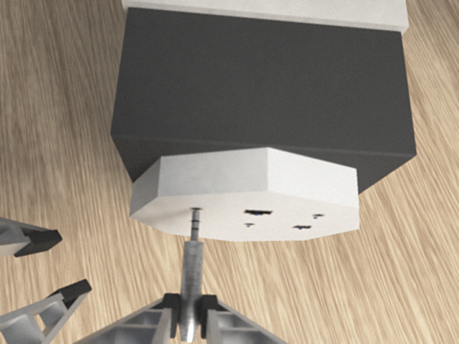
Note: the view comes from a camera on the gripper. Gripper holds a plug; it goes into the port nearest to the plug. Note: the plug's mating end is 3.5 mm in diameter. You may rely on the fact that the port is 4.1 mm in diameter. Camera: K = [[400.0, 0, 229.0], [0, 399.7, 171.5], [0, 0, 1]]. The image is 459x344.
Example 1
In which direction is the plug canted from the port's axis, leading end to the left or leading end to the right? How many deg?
0 deg
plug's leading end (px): [196, 211]
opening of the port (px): [196, 208]
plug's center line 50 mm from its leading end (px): [188, 330]
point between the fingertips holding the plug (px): [190, 306]
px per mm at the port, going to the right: 2.2
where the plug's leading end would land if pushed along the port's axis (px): [196, 208]
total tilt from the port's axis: 0 deg
